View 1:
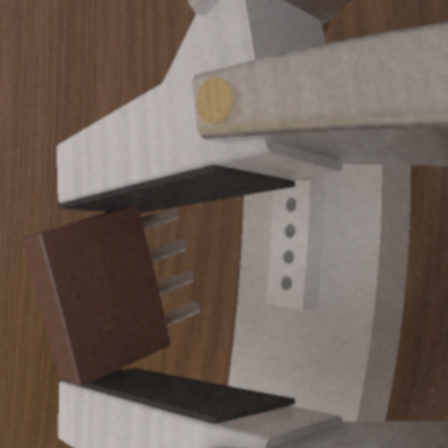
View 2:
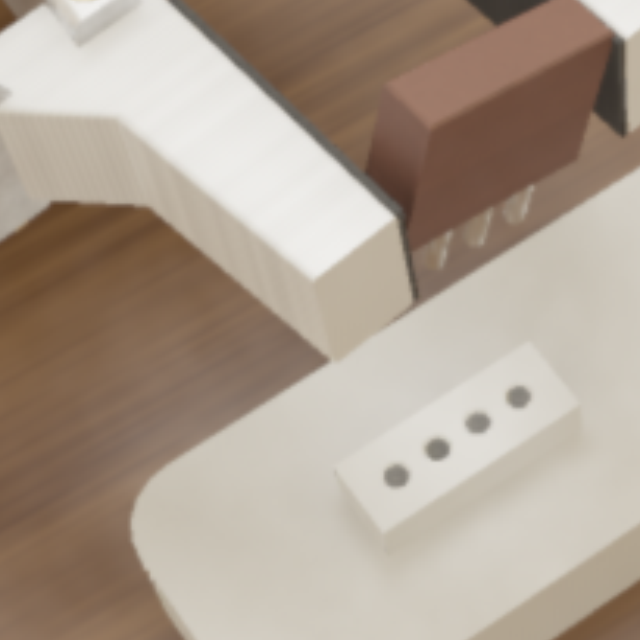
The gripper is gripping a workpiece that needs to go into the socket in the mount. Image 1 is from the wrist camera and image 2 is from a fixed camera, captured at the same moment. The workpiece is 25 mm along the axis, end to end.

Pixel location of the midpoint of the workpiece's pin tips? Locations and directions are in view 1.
(185, 260)

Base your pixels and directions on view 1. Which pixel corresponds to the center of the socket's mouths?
(288, 243)

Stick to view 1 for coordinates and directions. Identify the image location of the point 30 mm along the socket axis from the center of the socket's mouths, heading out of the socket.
(179, 236)

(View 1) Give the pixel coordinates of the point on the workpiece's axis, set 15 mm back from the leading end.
(110, 288)

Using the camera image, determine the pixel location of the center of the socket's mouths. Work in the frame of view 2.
(457, 435)

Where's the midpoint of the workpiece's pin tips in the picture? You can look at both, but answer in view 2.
(453, 250)

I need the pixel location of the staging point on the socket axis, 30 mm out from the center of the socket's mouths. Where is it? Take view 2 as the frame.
(430, 285)

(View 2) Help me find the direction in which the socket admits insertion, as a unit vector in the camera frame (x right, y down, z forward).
[0.03, 0.47, 0.88]

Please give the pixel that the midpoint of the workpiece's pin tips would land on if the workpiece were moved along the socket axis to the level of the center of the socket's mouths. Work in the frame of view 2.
(478, 402)

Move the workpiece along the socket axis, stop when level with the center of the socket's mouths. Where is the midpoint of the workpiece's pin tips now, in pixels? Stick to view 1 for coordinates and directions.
(294, 264)

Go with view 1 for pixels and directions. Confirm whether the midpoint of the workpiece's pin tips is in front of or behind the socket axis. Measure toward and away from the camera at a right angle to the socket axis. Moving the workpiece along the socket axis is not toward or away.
In front

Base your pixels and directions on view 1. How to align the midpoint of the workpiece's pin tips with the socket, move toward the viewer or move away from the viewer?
Away

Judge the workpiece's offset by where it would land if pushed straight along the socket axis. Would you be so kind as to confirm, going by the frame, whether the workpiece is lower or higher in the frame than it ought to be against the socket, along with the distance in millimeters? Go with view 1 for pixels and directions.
Lower, 4 mm

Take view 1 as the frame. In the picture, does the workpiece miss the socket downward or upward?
It misses downward in the picture.

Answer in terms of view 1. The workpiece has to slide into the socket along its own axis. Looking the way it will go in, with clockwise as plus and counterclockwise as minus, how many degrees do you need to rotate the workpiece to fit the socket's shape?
+7°

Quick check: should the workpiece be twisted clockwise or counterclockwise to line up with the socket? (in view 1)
clockwise

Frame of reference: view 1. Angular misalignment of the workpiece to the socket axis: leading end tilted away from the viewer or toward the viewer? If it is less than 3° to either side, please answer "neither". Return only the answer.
neither

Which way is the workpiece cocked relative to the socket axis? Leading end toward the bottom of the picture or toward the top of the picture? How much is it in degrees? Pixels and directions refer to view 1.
17° up
